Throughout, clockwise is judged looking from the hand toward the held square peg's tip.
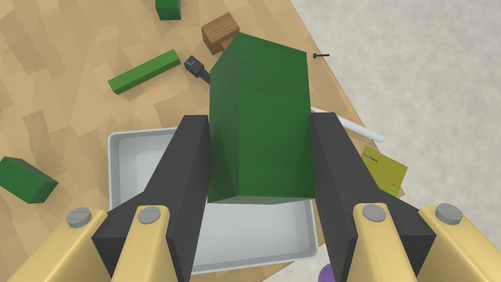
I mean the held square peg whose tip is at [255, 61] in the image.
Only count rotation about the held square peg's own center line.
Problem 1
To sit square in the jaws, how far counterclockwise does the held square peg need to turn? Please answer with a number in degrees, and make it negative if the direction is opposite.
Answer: 29

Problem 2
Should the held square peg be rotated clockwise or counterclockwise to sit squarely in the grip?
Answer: Counterclockwise
